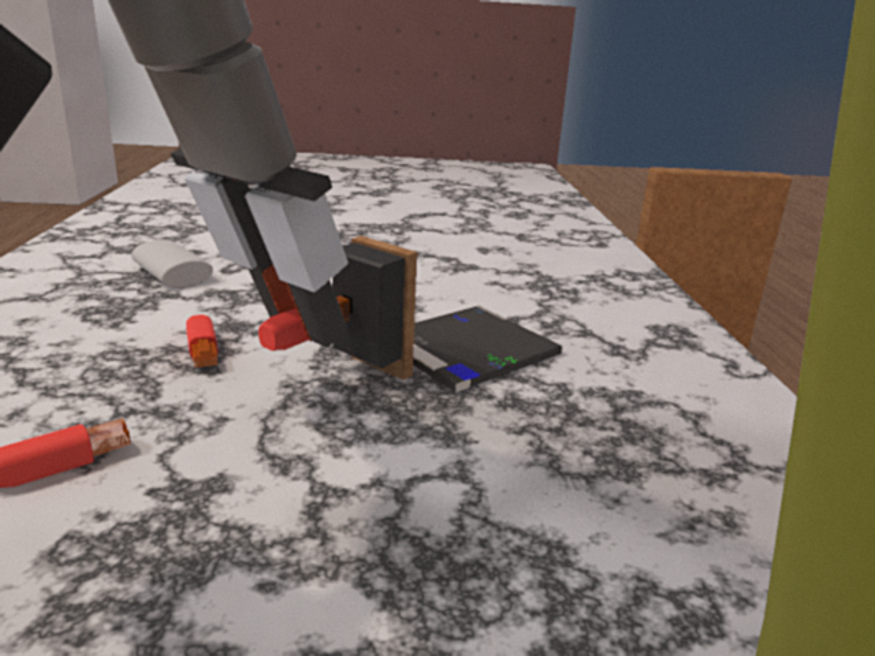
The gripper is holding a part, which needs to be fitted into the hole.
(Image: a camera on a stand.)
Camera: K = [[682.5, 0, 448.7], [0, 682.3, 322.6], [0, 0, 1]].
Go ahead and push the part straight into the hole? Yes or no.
Yes. It's lined up and straight, so guide it straight in.
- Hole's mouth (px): (347, 306)
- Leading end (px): (344, 308)
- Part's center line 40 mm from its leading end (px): (283, 331)
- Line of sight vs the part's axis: 48.9°
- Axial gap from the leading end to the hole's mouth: 2.3 mm
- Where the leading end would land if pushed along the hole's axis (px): (347, 306)
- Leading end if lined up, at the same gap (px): (344, 308)
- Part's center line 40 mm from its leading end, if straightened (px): (283, 331)
